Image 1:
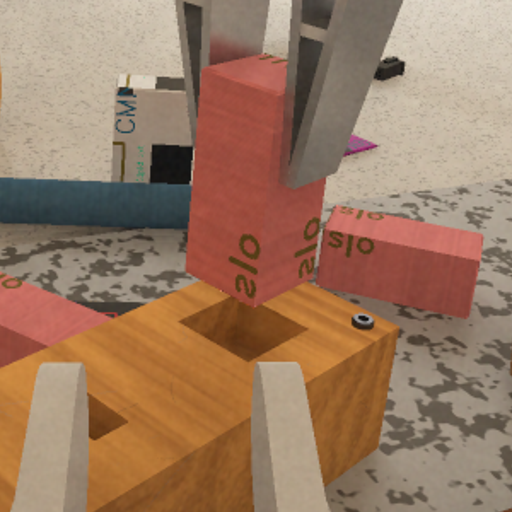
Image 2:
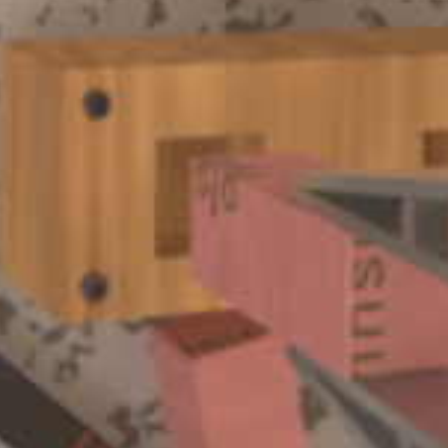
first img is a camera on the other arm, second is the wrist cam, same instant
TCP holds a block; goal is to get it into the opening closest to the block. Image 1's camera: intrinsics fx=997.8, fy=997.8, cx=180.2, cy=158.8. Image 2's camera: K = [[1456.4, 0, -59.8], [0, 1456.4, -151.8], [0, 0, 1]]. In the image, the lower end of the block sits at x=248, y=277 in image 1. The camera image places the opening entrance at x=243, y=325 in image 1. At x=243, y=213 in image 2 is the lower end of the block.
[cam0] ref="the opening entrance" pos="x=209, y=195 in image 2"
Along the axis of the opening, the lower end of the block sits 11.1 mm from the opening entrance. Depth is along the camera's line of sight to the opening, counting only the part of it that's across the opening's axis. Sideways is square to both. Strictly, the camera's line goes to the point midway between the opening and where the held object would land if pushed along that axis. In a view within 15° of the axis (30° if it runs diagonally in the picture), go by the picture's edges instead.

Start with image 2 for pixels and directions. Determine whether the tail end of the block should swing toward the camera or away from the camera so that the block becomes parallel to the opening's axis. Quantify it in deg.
0 degrees
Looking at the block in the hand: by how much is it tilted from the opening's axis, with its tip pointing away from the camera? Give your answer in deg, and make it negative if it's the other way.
0
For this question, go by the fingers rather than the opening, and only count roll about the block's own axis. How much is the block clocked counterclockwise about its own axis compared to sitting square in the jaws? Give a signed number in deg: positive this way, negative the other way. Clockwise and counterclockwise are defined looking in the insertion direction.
0
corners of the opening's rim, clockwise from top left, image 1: x=177, y=321, x=239, y=292, x=308, y=329, x=248, y=362
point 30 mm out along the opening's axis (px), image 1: x=258, y=191
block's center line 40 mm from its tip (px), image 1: x=269, y=87
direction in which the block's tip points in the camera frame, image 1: [-0.07, 0.93, 0.37]
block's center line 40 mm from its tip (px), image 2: x=397, y=294
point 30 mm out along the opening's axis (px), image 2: x=308, y=247
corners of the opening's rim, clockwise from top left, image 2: x=155, y=139, x=263, y=132, x=261, y=250, x=154, y=259
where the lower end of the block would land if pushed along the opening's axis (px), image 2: x=209, y=195
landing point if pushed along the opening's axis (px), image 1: x=243, y=325
